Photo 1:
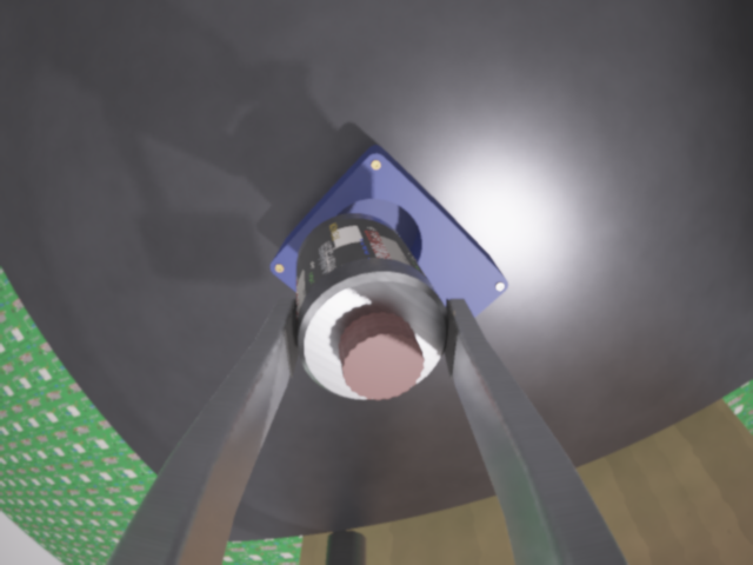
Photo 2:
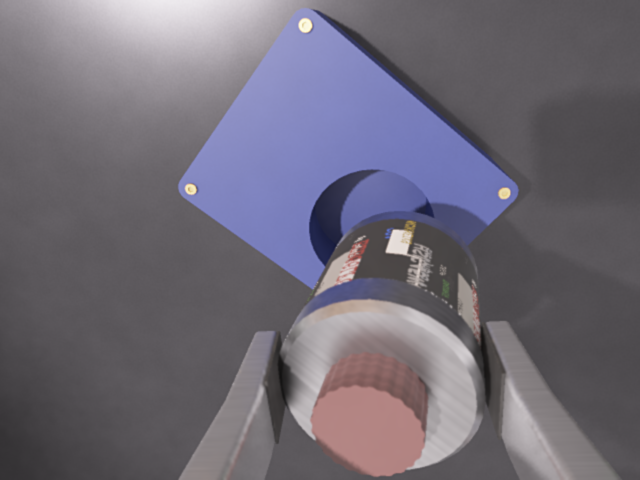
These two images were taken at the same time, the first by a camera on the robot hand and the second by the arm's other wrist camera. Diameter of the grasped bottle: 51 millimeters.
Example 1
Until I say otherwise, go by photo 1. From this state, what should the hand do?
Swing the grasped bottle's back end 11° left, pivoting on its leading end. Move the grasped bottle 10.2 mm right and 3.1 mm away from the camera. Then push it straight in.
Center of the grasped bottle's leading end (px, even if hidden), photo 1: (351, 265)
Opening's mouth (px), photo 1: (374, 246)
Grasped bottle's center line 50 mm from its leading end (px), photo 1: (370, 324)
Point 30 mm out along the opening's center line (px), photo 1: (373, 268)
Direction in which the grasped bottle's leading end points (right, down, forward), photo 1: [-0.18, -0.45, 0.87]
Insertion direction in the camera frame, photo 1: [0.00, -0.44, 0.90]
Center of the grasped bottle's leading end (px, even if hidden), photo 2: (402, 276)
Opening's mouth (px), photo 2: (371, 230)
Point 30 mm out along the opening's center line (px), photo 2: (373, 262)
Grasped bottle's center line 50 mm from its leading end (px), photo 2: (382, 363)
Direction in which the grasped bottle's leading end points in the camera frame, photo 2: [0.25, -0.39, 0.88]
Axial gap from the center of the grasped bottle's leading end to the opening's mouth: 34.7 mm
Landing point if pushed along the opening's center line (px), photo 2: (395, 237)
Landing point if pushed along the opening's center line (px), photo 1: (355, 239)
